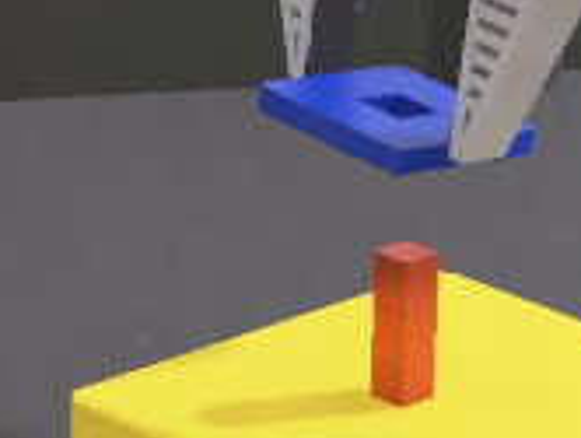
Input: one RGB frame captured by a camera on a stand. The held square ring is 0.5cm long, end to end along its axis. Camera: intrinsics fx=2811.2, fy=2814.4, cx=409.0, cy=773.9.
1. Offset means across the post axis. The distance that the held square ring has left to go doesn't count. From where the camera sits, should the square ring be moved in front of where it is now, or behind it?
behind
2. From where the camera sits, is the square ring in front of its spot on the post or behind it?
in front
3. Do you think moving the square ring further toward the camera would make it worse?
Yes
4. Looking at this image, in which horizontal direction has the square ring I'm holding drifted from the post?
To the left.
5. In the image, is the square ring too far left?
Yes
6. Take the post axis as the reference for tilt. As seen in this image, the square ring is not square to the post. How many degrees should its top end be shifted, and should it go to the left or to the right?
7.5 degrees, to the left
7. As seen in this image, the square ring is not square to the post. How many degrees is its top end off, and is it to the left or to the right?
7.5 degrees, to the right
